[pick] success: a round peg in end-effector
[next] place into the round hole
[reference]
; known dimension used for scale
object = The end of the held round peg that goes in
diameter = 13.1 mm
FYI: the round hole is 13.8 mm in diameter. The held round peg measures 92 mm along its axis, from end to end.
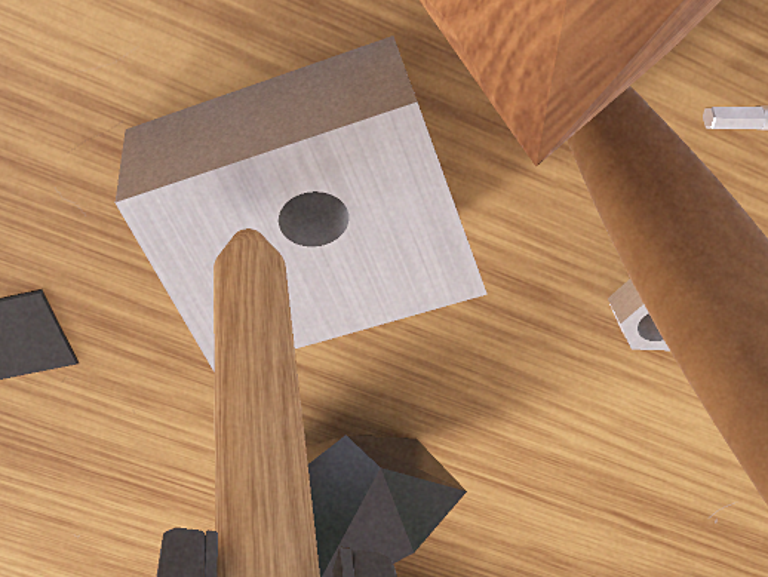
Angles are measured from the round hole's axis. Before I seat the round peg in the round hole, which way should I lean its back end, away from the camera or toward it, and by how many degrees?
Away from the camera, by 1.9 degrees.
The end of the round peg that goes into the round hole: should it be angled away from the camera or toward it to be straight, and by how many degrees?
Toward the camera, 1.9°
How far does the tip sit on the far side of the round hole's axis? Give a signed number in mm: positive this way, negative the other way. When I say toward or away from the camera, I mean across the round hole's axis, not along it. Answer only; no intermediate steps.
-1.9
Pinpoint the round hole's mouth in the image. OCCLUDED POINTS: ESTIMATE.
(313, 219)
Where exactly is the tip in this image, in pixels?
(248, 241)
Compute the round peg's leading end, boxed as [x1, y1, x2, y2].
[231, 228, 264, 254]
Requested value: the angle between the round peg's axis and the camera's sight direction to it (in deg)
38.9 deg
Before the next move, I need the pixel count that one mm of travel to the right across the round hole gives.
5.2
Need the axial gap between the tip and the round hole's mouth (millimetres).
6.9 mm
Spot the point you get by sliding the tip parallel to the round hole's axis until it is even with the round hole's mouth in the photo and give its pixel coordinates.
(246, 217)
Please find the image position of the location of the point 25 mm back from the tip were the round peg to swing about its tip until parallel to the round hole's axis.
(253, 342)
